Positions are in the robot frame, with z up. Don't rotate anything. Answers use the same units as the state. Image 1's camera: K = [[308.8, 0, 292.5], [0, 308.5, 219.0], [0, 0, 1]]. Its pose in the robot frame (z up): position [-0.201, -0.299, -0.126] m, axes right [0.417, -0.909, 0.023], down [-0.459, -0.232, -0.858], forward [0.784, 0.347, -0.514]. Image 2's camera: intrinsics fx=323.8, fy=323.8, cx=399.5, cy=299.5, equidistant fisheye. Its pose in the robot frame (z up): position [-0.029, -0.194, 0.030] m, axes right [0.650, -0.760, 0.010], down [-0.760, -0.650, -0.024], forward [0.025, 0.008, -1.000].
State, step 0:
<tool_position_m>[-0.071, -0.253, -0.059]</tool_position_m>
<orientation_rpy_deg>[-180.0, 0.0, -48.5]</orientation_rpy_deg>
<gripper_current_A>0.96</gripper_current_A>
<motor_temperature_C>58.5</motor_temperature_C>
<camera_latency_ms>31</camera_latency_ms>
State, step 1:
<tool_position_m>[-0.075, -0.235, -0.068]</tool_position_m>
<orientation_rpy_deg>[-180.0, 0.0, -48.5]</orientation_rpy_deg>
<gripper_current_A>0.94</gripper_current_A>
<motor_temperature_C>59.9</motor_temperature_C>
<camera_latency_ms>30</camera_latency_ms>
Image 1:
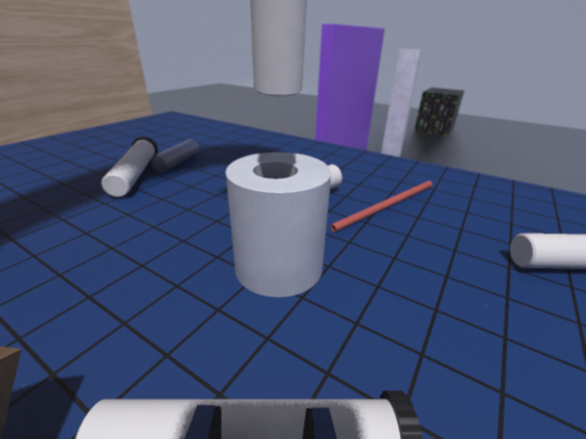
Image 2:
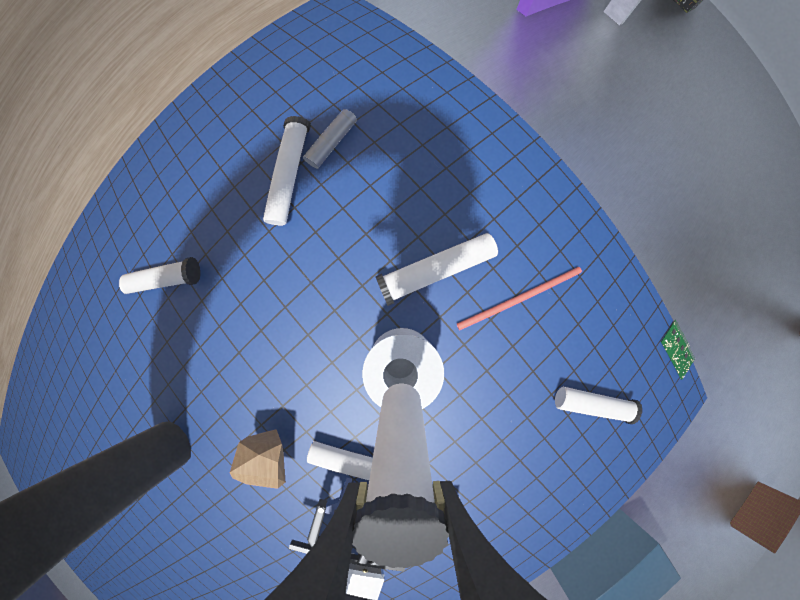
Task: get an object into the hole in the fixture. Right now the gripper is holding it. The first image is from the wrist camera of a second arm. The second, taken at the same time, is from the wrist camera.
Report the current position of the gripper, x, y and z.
[-0.075, -0.235, -0.068]
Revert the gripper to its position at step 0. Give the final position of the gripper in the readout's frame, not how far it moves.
[-0.071, -0.253, -0.059]
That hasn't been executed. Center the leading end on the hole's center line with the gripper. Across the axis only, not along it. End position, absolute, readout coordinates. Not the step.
[-0.071, -0.231, -0.068]
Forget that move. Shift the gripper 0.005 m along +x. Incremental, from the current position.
[0.005, 0.000, 0.000]
